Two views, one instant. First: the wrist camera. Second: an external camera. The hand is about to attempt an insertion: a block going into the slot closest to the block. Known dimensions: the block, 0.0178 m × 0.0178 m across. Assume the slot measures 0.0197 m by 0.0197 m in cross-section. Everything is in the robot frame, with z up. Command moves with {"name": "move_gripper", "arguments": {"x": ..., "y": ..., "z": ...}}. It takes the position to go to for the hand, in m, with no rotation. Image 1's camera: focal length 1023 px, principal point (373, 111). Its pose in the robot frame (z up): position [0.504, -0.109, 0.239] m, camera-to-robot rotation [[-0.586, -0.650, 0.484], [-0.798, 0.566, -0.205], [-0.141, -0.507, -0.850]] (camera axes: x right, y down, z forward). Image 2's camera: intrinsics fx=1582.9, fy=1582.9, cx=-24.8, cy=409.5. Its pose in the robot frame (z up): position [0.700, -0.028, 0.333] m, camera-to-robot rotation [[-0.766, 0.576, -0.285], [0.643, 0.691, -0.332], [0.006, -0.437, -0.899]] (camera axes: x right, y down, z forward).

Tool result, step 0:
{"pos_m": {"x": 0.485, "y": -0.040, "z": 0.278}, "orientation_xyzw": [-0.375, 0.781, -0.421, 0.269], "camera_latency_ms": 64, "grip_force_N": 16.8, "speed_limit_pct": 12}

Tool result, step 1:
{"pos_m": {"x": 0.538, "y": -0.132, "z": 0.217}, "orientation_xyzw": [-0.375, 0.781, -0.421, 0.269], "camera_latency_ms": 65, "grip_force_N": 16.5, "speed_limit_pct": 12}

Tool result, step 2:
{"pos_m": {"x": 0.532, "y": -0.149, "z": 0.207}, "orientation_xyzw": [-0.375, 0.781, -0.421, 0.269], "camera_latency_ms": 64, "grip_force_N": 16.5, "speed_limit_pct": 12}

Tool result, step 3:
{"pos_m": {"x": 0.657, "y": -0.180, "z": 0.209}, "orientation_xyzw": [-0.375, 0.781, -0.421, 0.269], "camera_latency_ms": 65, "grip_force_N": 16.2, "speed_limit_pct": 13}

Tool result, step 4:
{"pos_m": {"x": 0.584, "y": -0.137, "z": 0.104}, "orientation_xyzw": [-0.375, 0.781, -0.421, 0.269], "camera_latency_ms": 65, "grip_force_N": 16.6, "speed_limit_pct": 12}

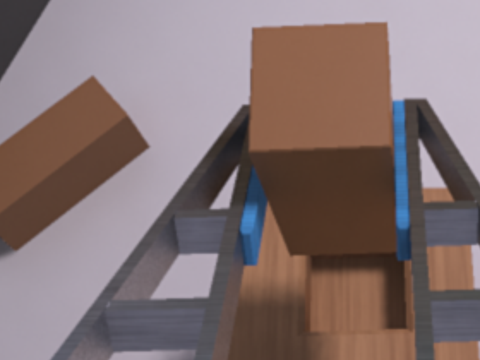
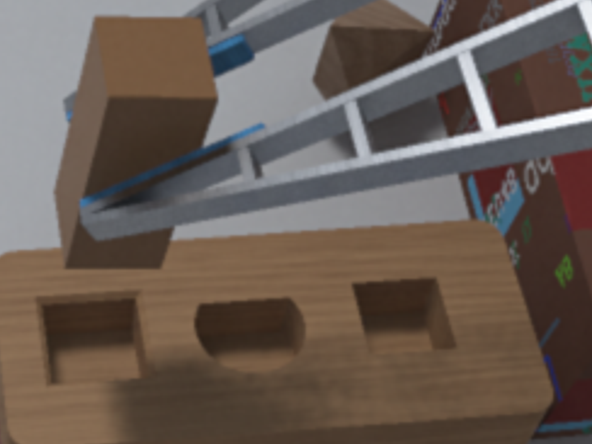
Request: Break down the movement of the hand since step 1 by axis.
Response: {"x": 0.046, "y": -0.005, "z": -0.113}
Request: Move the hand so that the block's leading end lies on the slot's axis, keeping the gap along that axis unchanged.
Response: {"name": "move_gripper", "arguments": {"x": 0.584, "y": -0.137, "z": 0.104}}
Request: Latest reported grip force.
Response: 16.6 N
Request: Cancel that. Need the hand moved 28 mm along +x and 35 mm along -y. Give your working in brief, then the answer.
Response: Now at {"x": 0.584, "y": -0.137, "z": 0.104}
Move by {"x": 0.028, "y": -0.035, "z": 0.000}
x: 0.584 + 0.028 = 0.612
y: -0.137 - 0.035 = -0.172
z: 0.104 + 0.000 = 0.104
So: {"name": "move_gripper", "arguments": {"x": 0.612, "y": -0.172, "z": 0.104}}
